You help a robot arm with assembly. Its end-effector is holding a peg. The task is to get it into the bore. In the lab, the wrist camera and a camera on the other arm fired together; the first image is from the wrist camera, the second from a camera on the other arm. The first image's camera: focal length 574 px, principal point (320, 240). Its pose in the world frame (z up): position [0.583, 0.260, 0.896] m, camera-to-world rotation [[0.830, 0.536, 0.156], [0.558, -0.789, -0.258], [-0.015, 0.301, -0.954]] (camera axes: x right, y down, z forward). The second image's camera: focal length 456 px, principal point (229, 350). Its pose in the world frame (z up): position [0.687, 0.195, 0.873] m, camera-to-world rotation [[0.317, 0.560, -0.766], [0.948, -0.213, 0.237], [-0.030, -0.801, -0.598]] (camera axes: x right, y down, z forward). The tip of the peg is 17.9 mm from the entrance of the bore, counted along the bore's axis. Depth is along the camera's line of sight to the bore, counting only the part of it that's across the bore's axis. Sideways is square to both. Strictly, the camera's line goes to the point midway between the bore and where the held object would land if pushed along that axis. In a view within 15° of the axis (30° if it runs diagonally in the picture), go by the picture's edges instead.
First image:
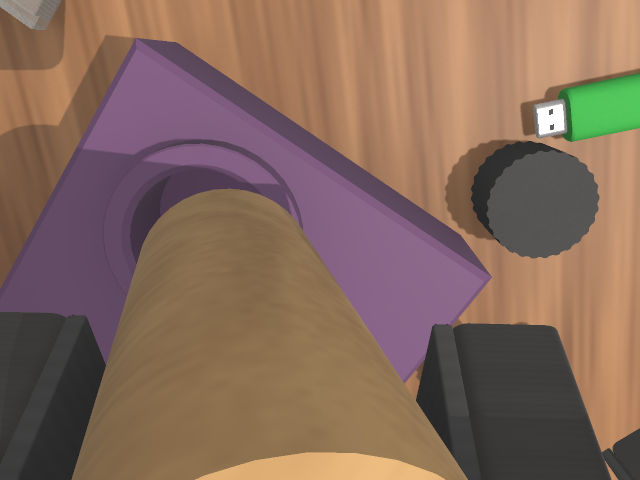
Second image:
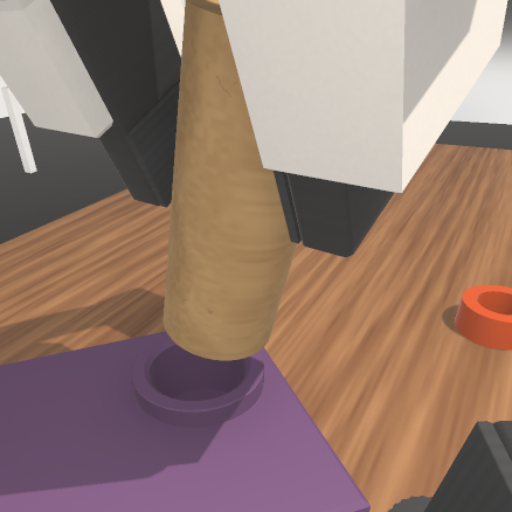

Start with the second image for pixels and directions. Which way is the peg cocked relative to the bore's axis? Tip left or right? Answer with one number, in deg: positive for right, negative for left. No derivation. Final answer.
-10

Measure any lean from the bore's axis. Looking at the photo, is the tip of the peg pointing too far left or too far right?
It's pointing too far left.

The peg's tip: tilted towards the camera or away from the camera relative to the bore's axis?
Away

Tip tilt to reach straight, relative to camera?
8° toward the camera.

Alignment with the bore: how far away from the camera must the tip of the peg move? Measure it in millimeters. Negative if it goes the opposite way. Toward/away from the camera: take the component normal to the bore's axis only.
+5.1

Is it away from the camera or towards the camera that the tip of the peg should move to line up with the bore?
Away

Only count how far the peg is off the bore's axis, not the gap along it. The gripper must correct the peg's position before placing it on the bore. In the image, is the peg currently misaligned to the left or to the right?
To the right
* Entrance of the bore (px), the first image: (201, 244)
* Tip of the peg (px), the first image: (227, 273)
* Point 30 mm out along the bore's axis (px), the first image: (158, 306)
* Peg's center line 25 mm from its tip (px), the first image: (238, 339)
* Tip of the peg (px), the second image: (217, 321)
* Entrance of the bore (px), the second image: (197, 364)
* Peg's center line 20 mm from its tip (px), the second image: (229, 258)
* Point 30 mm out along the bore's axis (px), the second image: (189, 274)
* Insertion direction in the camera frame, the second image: [0.03, 0.80, 0.60]
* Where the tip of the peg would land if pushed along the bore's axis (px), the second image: (220, 373)
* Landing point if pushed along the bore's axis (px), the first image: (243, 241)
